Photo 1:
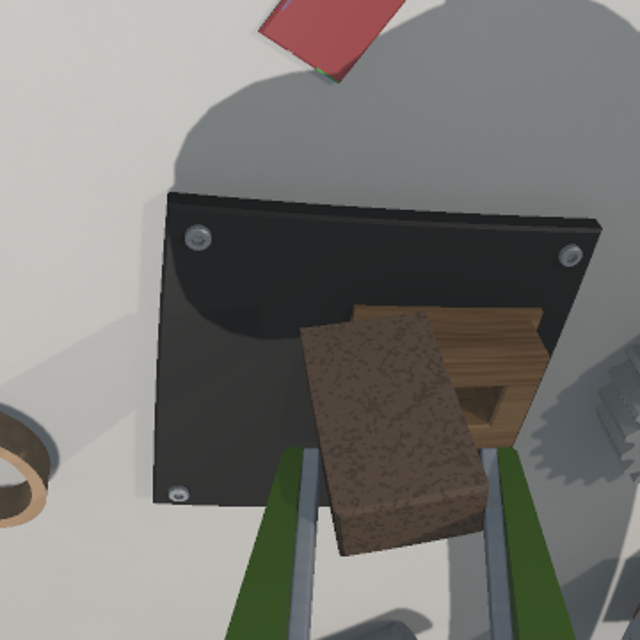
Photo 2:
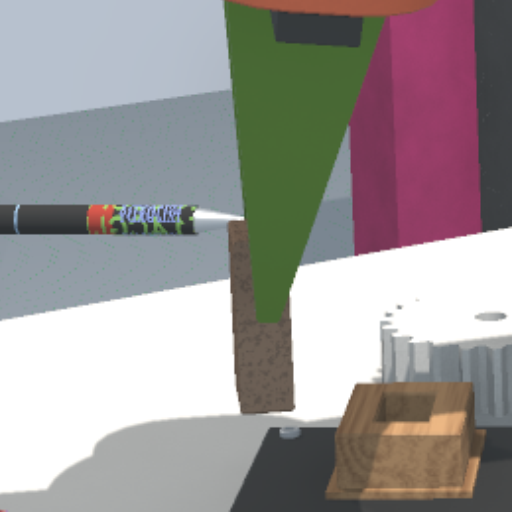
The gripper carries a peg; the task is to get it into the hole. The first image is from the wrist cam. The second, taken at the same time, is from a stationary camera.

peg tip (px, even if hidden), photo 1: [363, 342]
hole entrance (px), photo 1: [449, 409]
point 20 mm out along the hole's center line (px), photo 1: [480, 493]
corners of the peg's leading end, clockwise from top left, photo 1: [303, 328], [420, 311], [420, 355], [308, 371]
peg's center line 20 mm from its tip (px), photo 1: [390, 443]
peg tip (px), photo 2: [264, 399]
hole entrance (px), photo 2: [406, 406]
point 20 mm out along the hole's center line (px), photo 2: [402, 310]
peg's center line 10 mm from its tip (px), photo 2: [262, 349]
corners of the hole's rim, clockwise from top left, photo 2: [385, 392], [436, 392], [428, 421], [374, 421]
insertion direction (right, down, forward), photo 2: [0.04, 0.99, 0.13]
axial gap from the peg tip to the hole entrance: 9 mm
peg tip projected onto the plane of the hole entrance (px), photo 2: [266, 444]
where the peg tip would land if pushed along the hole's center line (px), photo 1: [353, 304]
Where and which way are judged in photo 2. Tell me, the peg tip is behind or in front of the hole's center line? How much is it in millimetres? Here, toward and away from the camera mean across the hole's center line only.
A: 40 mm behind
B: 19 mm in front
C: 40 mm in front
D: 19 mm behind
B
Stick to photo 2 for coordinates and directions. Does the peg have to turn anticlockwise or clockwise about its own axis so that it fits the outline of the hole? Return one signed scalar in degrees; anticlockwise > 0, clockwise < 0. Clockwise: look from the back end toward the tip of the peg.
-13
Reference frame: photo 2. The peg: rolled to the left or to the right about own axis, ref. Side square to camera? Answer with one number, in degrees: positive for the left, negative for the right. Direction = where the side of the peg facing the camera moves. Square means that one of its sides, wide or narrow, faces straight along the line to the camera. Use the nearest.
-3
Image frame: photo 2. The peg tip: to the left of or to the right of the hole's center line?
left
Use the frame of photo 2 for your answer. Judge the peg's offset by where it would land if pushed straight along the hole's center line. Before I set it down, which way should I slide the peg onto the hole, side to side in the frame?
Right
